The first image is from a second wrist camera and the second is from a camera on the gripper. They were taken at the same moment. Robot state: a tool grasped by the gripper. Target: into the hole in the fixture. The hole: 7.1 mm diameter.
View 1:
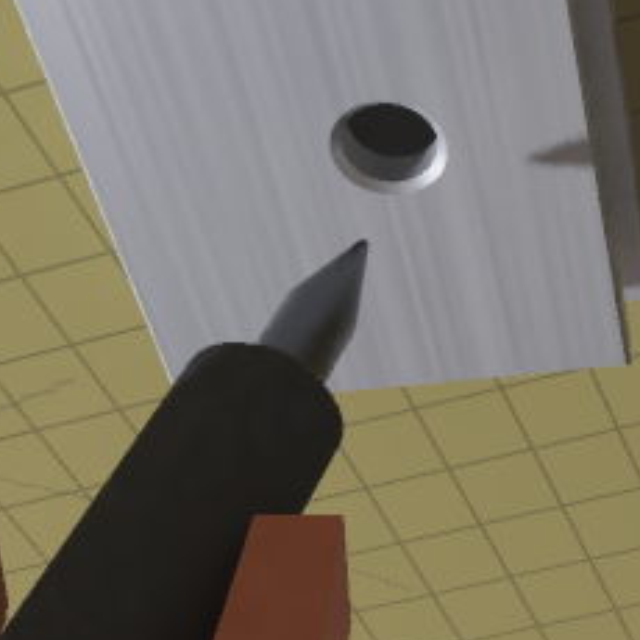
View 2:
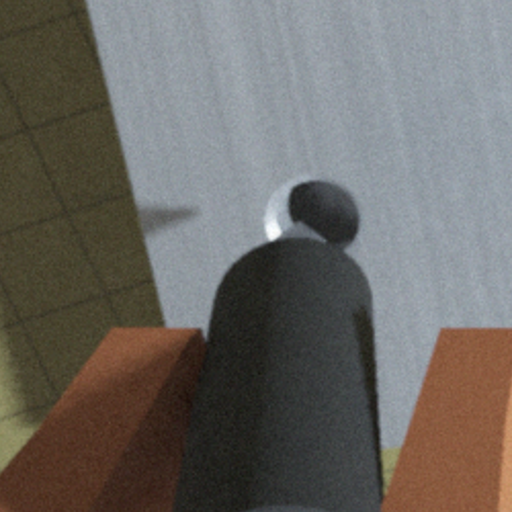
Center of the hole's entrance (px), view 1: (388, 148)
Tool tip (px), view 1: (364, 243)
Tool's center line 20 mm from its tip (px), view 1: (238, 446)
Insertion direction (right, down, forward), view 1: [-0.03, -0.61, 0.79]
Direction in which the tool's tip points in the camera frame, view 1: [0.23, -0.59, 0.77]
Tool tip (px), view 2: (299, 226)
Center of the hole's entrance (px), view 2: (315, 222)
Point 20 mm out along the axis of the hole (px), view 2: (236, 320)
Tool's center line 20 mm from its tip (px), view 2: (292, 328)
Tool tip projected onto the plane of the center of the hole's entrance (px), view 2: (326, 193)
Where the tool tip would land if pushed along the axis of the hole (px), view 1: (376, 176)
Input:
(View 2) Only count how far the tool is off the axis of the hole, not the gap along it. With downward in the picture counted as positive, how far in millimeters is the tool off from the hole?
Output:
-2.5 mm
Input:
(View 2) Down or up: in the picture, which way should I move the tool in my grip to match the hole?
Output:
down
